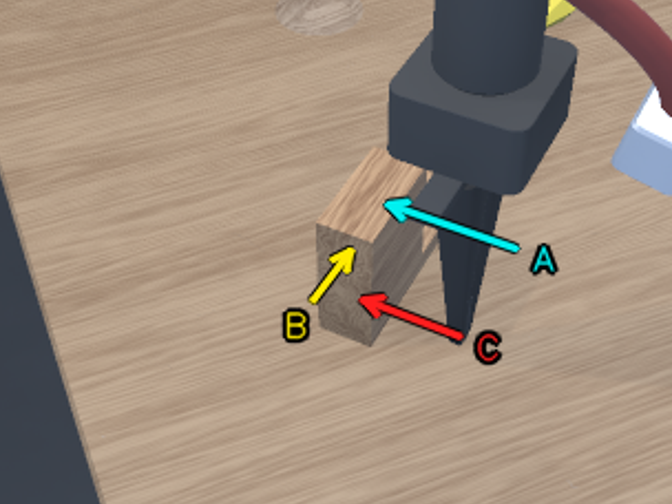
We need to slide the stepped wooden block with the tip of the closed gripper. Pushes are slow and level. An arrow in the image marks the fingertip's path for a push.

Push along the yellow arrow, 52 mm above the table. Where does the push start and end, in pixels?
From [313, 300] to [350, 251]

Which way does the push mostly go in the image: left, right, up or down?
up

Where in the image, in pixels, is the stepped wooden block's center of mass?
[383, 238]

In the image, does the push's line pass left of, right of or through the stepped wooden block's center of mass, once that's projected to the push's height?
Through it

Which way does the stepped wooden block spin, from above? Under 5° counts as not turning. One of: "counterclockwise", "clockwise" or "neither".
neither
